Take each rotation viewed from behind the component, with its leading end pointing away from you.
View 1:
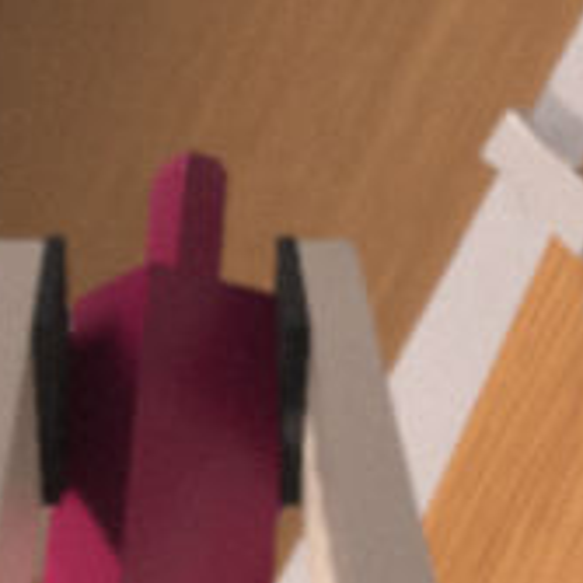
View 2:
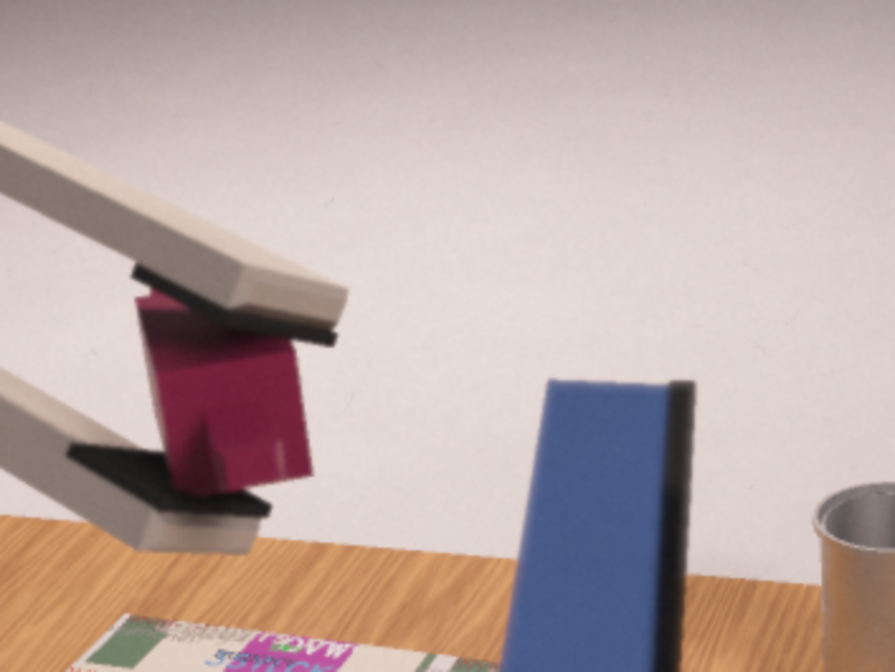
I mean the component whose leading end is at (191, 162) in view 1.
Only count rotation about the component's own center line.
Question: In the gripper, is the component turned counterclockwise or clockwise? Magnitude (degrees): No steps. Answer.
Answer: clockwise, 29°

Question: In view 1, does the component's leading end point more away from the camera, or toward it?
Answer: away
